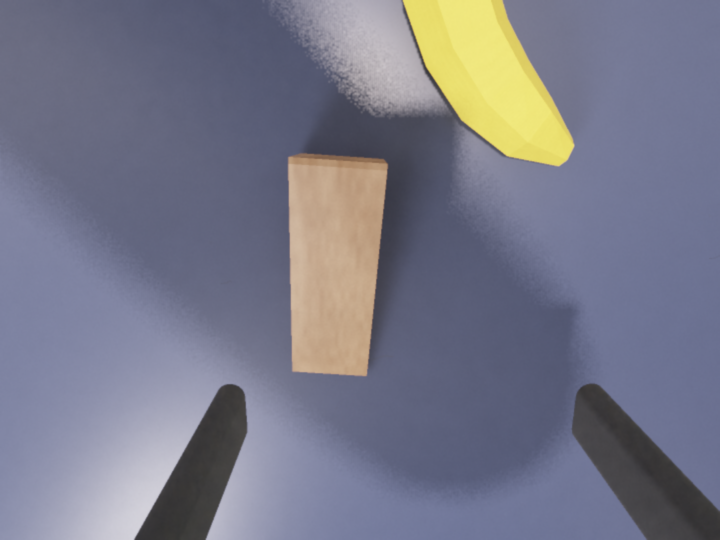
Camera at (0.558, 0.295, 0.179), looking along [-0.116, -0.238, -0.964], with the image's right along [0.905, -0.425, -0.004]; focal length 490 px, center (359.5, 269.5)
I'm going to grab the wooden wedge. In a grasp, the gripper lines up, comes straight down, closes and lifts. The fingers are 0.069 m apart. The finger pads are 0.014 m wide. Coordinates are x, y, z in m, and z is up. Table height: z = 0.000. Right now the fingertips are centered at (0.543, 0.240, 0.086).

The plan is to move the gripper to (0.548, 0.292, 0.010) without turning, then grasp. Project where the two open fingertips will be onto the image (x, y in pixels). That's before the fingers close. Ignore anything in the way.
(237, 157) and (442, 156)

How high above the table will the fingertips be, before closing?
0.010 m

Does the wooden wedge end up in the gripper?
Yes.
